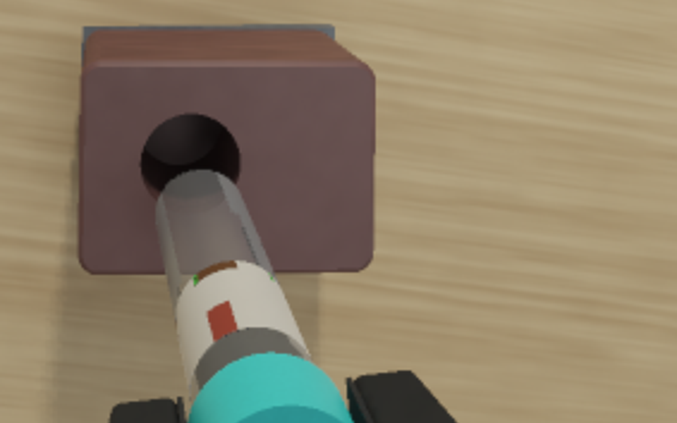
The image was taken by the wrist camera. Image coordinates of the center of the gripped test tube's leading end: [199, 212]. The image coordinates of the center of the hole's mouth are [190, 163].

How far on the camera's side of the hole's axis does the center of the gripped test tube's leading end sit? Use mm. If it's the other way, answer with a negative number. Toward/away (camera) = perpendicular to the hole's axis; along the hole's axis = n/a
-5.9
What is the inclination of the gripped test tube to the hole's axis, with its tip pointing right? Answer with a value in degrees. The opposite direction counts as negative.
-1
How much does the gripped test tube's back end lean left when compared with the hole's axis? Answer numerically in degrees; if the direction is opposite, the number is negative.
-1
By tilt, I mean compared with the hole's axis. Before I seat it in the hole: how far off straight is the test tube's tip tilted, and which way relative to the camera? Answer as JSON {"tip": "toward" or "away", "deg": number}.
{"tip": "toward", "deg": 4}
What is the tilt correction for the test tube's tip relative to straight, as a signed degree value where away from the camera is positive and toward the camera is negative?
+4°
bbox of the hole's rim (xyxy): [140, 114, 240, 213]
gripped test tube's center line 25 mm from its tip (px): [214, 261]
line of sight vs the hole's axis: 15°
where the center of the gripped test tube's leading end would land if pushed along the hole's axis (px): [193, 191]
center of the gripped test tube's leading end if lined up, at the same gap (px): [196, 183]
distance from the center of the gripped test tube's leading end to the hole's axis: 6.0 mm
